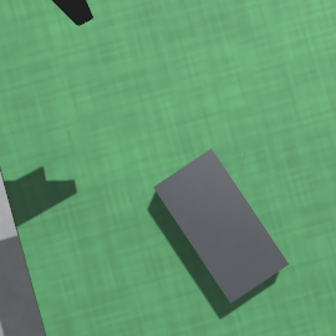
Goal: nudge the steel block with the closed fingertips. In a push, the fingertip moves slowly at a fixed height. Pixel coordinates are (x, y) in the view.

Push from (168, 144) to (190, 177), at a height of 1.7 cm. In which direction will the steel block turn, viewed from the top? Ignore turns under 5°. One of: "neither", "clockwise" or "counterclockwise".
neither
